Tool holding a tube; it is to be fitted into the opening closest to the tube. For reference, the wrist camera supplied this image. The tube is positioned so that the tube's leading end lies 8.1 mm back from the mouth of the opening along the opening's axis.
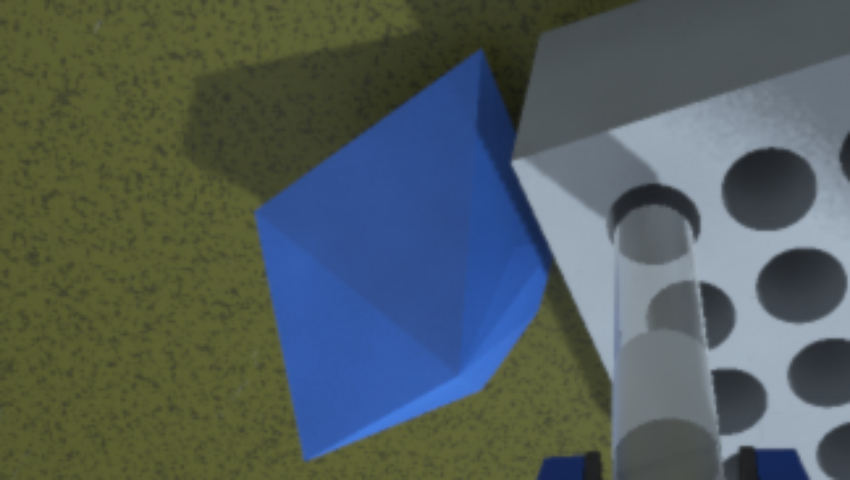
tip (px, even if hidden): [653, 236]
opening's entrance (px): [653, 225]
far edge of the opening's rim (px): [654, 264]
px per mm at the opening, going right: 5.7
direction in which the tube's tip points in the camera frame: [-0.03, -0.43, 0.90]
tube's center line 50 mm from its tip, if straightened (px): [659, 448]
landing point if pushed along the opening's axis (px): [652, 212]
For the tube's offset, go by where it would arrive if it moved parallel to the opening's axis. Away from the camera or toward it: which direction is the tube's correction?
Away from the camera.
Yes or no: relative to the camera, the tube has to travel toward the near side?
No
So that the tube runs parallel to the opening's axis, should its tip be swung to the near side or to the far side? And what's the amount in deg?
near side, 1 degree
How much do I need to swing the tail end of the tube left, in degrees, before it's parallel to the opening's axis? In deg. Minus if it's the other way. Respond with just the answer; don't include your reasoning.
1
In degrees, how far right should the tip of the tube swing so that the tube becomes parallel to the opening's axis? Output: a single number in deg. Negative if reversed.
1
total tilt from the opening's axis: 2 degrees
